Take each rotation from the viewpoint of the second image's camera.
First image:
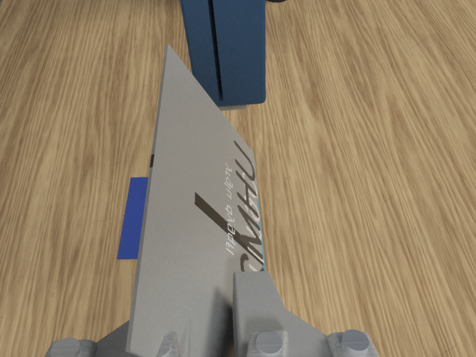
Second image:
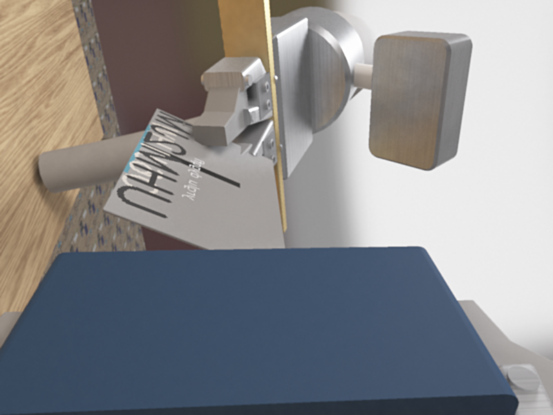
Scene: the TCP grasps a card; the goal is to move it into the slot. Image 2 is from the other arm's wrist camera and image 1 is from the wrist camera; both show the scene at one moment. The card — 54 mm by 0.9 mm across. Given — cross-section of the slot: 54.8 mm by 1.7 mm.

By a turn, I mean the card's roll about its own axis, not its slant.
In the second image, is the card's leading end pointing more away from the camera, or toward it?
toward

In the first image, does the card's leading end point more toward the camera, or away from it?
away

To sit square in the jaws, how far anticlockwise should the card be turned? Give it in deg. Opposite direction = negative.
32
